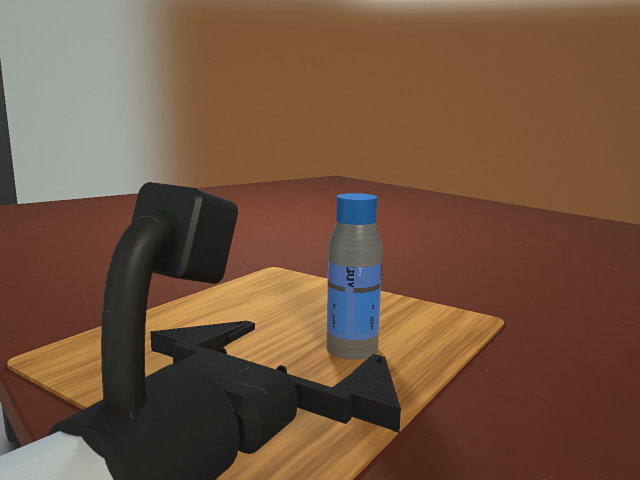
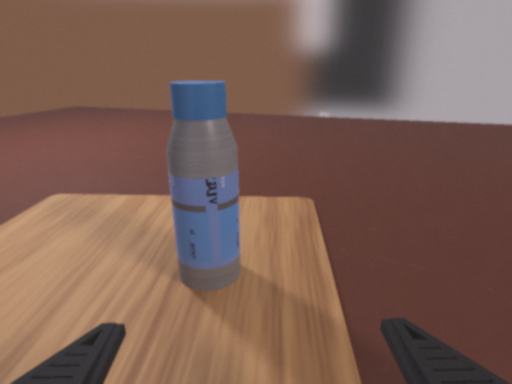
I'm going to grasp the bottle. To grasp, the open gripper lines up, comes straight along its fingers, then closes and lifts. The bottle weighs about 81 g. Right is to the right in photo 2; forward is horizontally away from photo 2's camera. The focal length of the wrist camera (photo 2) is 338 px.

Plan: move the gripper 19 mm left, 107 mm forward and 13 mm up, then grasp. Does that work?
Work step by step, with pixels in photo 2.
Open fingertips: [156, 173] and [285, 171]
Their height above the table: 64 mm
Way in: clear.
The fingers overlap it by 24 mm from their tips.
Width at the pads: 38 mm
Once gripped, the pads press on it about 5° from head-on.
Weight: about 81 g
Center of mass: [205, 196]
The pads can hold that.
Answer: Yes.

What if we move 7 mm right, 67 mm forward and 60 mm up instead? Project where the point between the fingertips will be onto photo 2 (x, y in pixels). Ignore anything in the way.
[269, 91]
